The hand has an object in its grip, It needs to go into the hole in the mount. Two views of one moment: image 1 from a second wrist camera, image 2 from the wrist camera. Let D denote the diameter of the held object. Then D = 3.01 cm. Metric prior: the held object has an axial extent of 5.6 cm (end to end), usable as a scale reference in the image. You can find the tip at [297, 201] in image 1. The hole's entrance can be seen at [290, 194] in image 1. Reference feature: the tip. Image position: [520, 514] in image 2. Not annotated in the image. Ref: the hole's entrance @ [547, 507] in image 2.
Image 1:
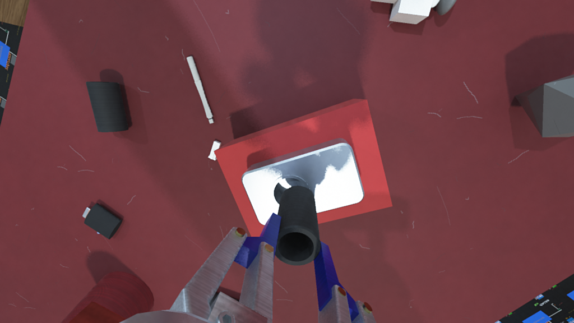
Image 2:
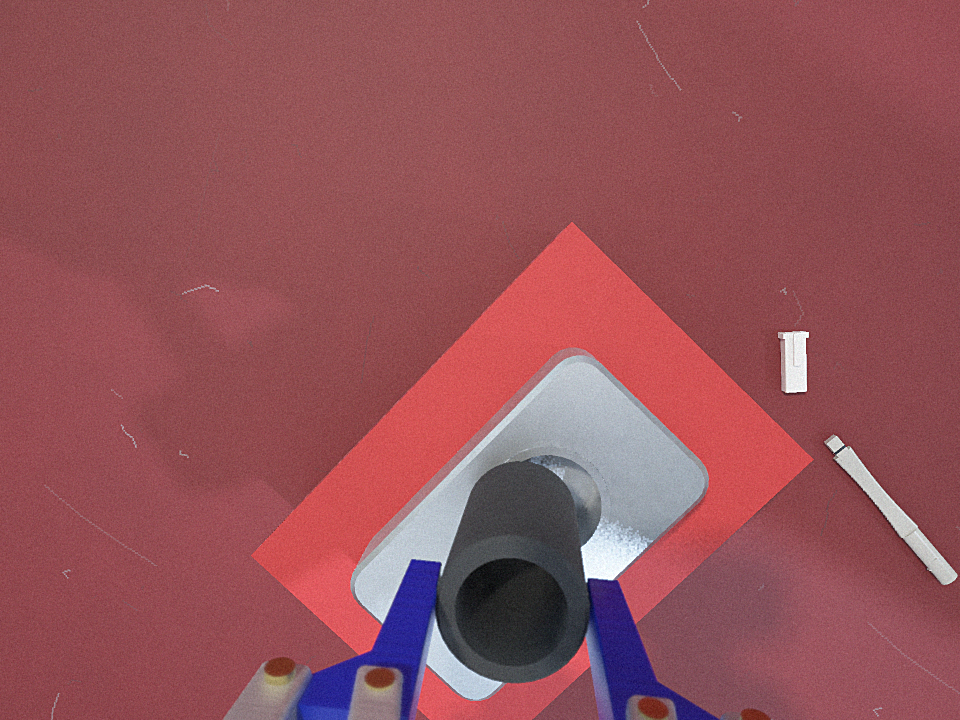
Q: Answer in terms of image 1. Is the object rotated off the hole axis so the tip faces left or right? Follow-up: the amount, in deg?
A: Left, 2 deg

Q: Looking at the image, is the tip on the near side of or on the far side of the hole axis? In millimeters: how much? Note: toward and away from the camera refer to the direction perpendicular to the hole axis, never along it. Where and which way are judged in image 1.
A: Far side, 2.7 mm

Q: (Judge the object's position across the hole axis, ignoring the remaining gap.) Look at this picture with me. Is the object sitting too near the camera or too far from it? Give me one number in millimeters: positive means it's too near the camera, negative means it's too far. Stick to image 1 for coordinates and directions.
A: -2.7 mm

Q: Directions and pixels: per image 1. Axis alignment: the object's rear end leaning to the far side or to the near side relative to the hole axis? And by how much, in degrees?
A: Far side, 1 deg

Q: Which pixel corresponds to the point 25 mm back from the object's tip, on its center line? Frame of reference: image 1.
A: [296, 218]

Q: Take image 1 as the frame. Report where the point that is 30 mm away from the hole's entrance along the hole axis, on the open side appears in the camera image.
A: [286, 211]

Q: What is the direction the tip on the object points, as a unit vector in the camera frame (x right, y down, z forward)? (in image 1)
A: [0.07, -0.32, 0.94]

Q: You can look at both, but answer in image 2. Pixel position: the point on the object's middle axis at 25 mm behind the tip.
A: [517, 550]

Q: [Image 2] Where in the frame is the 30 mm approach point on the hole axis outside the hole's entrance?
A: [554, 549]

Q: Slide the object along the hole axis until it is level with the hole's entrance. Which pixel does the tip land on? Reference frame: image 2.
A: [520, 506]

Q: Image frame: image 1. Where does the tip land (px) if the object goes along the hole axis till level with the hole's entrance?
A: [298, 198]
